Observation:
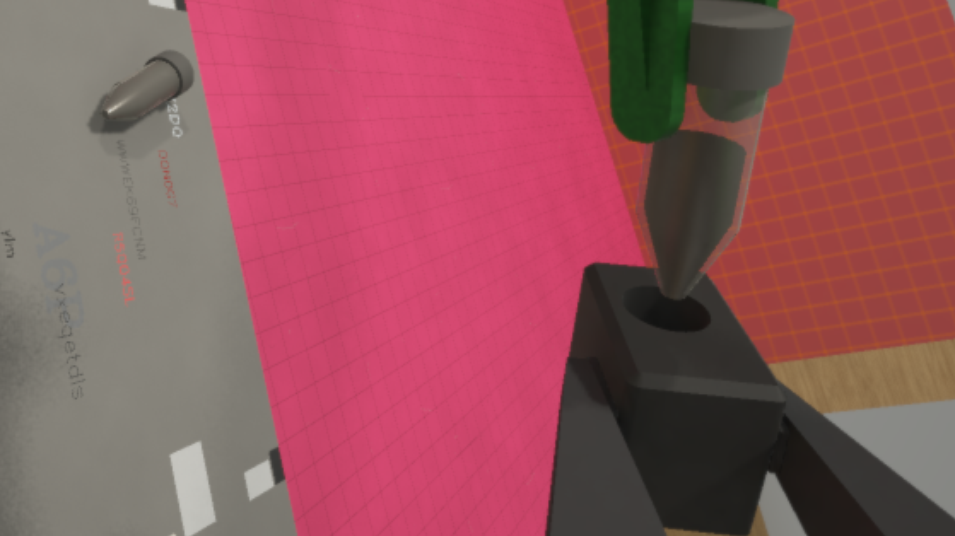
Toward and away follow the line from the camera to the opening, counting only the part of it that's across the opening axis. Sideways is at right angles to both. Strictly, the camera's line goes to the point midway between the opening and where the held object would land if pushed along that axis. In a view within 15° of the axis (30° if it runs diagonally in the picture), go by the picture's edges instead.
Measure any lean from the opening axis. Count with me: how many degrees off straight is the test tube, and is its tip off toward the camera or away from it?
3 degrees, away from the camera.
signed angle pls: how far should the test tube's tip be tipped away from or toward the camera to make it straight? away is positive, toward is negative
-3°
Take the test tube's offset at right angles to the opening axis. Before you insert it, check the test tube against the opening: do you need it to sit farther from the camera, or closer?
Farther
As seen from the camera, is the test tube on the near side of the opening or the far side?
near
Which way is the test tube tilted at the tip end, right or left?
Right
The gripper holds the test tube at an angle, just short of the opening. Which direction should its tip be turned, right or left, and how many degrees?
Left, 2 degrees
